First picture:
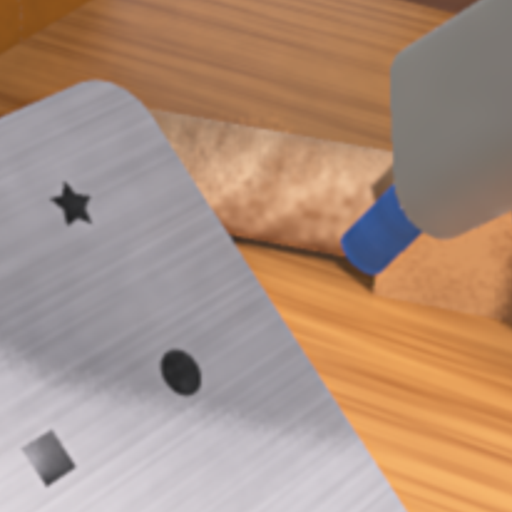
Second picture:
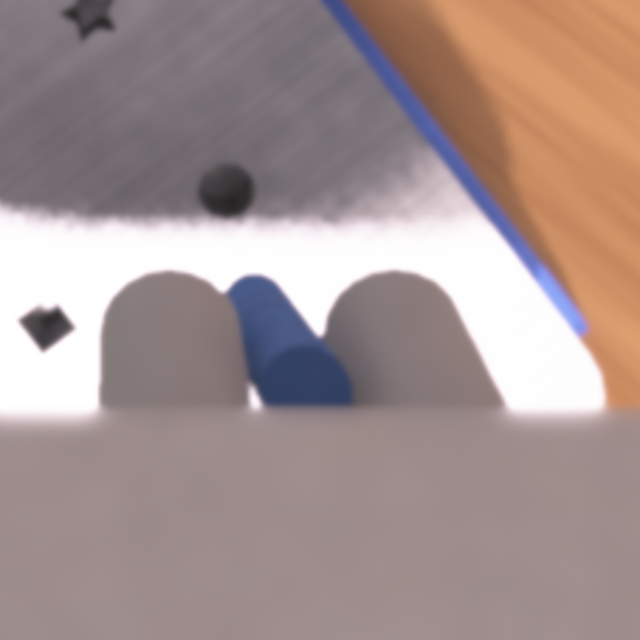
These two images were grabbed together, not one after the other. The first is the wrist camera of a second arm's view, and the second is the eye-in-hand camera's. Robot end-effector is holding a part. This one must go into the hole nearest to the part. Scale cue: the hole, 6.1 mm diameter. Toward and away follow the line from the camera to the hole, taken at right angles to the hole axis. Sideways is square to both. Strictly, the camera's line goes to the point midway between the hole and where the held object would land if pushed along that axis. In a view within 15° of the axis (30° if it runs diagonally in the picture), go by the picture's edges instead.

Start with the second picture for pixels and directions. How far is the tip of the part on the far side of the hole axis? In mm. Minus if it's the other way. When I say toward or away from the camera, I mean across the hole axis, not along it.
-0.1
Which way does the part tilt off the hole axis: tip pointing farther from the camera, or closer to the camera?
Farther
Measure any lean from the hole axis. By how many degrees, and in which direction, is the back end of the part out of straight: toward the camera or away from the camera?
12°, toward the camera
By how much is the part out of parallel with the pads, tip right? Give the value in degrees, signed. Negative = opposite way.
0
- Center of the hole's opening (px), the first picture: x=181, y=372
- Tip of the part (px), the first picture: x=362, y=252
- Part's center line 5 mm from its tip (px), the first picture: x=393, y=222
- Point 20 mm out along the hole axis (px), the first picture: x=286, y=303
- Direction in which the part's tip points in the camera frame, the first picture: [-0.49, 0.51, 0.70]
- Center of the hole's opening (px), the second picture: x=226, y=191
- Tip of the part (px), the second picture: x=255, y=306
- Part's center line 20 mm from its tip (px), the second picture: x=282, y=354
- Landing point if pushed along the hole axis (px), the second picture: x=225, y=191
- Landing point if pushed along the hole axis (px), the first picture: x=180, y=372
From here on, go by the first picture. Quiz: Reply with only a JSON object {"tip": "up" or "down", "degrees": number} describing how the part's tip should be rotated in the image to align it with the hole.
{"tip": "up", "degrees": 10}
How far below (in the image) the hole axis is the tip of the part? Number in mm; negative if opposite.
-0.1
